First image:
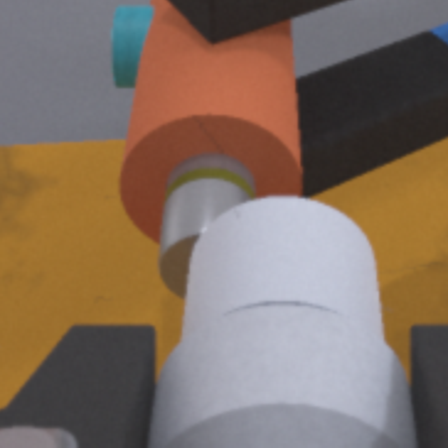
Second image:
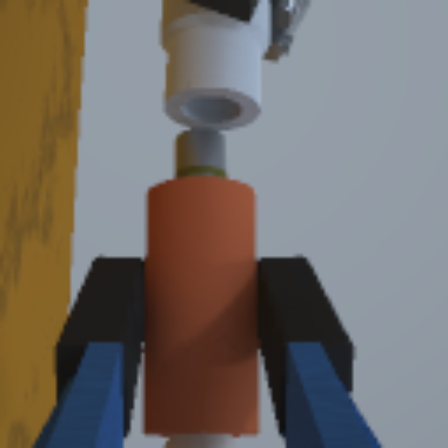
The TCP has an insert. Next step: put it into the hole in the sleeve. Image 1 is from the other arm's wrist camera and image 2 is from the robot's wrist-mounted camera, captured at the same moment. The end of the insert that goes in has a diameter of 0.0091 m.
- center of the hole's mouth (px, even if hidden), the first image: (282, 271)
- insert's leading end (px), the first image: (206, 269)
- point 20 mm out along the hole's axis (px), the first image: (282, 135)
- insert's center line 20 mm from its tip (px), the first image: (214, 130)
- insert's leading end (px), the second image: (200, 138)
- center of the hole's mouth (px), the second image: (212, 110)
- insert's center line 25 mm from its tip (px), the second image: (201, 274)
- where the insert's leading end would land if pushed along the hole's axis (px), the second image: (201, 127)
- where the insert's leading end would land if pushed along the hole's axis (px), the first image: (204, 286)

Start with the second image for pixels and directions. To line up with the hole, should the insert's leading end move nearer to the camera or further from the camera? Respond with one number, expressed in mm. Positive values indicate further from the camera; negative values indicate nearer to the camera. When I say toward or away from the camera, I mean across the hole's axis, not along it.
-7.1

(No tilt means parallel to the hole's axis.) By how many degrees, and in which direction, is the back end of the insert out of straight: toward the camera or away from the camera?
2°, away from the camera

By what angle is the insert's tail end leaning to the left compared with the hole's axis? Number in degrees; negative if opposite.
-2

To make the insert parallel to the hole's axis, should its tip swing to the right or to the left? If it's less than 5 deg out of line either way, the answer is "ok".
ok

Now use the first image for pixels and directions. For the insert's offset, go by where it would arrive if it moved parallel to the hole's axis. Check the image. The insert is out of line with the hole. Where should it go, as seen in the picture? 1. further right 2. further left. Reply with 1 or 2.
1

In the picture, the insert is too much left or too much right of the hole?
Too much left
